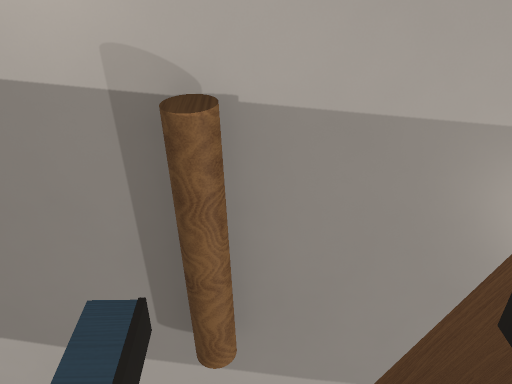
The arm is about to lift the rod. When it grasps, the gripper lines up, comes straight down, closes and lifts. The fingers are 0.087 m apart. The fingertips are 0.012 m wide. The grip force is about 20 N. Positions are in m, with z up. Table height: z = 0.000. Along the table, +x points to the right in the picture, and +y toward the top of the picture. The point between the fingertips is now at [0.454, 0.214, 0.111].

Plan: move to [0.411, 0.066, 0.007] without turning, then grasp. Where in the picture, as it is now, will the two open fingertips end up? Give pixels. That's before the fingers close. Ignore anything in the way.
[145, 352] and [281, 350]

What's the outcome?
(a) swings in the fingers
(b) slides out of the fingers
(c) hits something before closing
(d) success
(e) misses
e
